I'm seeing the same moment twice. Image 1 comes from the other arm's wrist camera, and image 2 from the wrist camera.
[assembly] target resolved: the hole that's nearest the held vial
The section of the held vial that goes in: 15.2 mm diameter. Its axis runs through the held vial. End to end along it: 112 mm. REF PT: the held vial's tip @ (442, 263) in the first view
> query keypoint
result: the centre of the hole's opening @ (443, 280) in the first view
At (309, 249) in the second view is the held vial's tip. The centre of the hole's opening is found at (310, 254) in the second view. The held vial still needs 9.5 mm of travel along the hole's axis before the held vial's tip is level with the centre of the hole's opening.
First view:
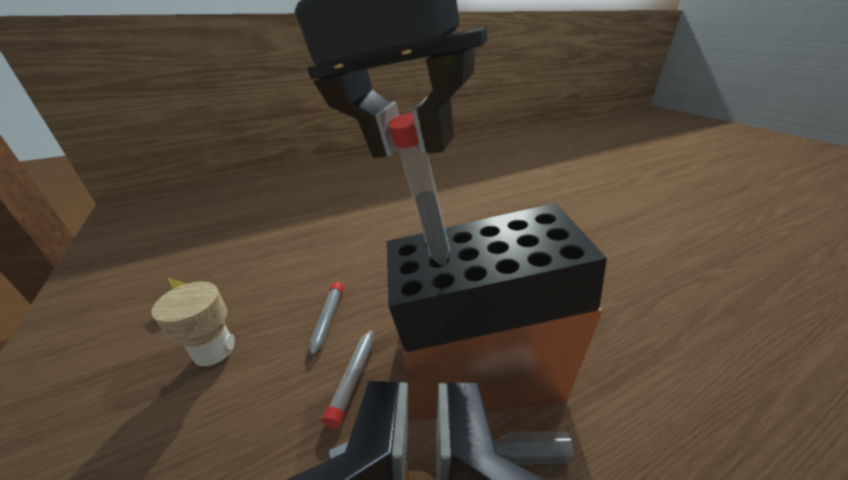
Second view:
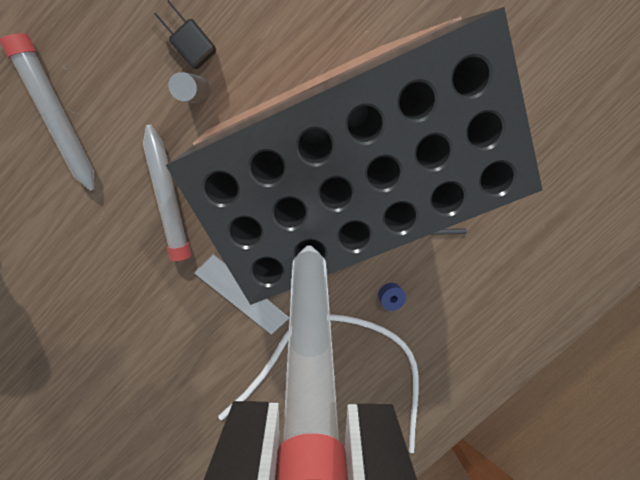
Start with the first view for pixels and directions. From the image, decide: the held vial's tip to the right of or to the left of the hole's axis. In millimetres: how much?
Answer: Right, 2.5 mm
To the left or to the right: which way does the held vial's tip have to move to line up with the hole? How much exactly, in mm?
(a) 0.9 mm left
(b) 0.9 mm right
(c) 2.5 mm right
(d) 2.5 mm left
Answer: d
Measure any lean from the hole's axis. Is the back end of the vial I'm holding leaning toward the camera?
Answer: Yes.
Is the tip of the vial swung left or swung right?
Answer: It's swung right.
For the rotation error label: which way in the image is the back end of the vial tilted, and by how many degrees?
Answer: Left, 2°
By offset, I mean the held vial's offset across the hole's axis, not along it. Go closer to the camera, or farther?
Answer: Closer.
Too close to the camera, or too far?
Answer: Too far.
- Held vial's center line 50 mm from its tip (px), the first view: (429, 211)
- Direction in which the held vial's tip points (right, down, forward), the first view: [0.21, 0.72, 0.66]
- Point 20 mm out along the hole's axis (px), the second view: (310, 273)
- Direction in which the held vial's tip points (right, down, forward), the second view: [-0.03, -0.52, 0.86]
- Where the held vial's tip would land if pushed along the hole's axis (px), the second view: (309, 241)
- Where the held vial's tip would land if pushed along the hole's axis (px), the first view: (444, 273)
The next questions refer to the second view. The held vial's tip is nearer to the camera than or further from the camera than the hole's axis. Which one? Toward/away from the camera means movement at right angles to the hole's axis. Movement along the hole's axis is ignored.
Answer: Nearer
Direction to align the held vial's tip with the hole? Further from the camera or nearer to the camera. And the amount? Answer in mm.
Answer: Further, 7.7 mm
